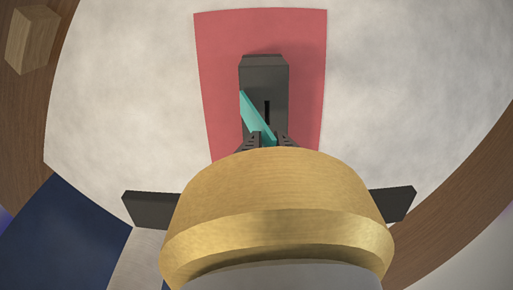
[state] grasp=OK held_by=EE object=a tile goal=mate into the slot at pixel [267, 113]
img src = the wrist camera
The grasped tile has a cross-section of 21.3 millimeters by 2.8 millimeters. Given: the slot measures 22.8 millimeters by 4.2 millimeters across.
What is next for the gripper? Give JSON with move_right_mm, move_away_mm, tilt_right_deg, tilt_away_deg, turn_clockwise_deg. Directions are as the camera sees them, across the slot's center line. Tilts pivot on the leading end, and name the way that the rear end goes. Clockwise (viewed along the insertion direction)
{"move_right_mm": 21.9, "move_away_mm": 10.6, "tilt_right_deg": -18, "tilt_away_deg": -6, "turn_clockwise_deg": -1}
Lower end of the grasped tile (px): [241, 102]
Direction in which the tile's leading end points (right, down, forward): [-0.30, -0.56, 0.77]
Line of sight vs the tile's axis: 28°
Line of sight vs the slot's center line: 22°
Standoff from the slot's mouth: 4.1 mm
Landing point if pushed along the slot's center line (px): [241, 100]
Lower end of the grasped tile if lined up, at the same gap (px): [267, 115]
